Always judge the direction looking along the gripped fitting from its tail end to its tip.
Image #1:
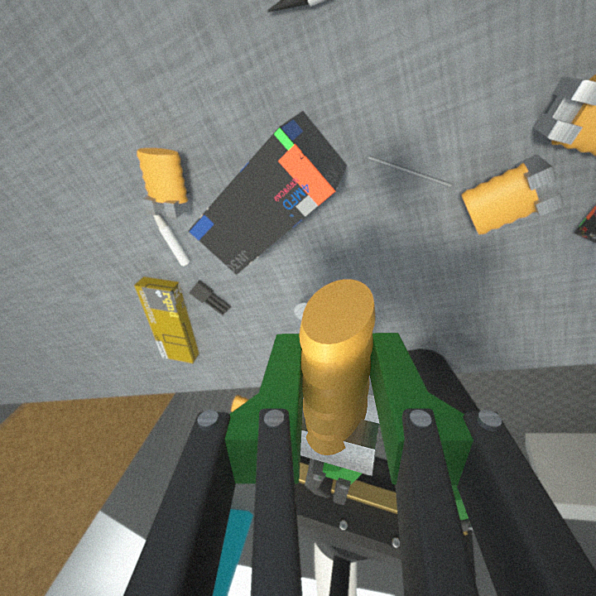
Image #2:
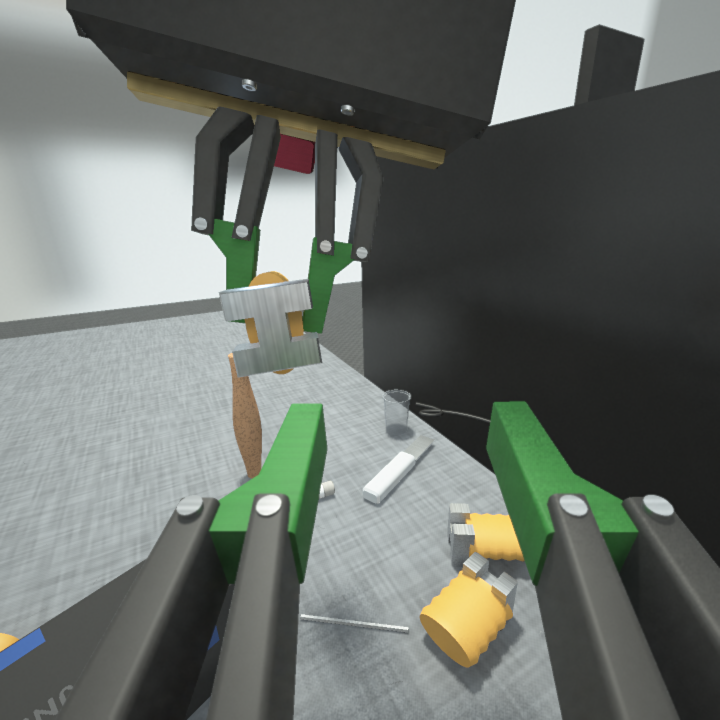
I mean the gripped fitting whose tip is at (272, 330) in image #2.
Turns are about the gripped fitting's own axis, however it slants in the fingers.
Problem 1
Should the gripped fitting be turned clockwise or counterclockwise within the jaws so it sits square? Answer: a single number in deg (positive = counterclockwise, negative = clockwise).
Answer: 17

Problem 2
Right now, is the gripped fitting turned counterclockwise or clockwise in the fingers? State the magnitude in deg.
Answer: clockwise, 17°
